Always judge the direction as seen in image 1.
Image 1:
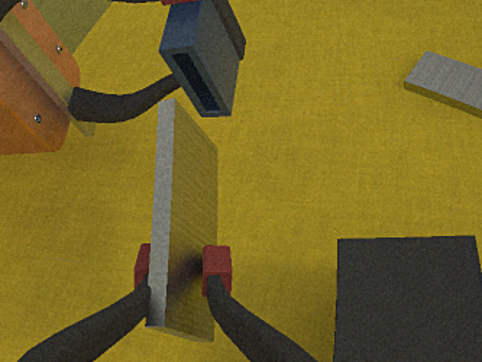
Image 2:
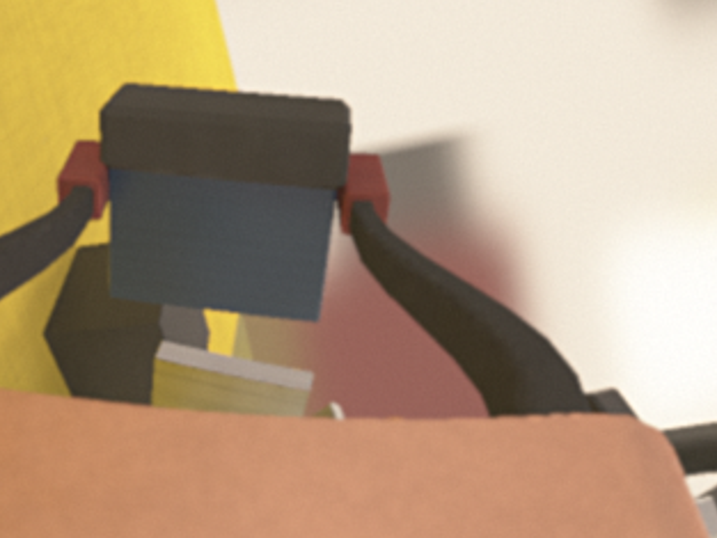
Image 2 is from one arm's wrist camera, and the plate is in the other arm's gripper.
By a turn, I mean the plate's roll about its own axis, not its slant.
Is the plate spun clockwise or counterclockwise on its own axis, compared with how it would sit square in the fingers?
Counterclockwise
